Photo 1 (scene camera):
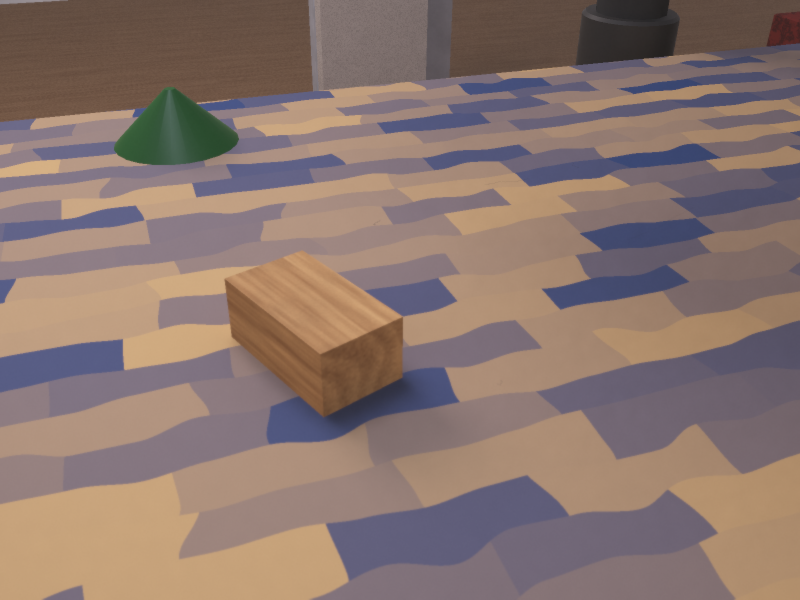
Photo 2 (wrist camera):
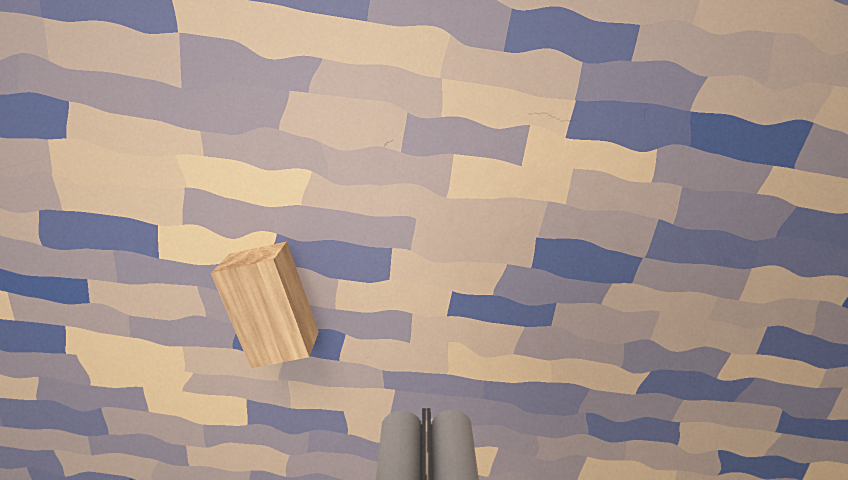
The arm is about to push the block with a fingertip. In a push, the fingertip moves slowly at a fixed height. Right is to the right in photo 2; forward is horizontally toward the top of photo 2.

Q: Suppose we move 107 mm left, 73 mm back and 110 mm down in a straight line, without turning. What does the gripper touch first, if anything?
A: Nothing
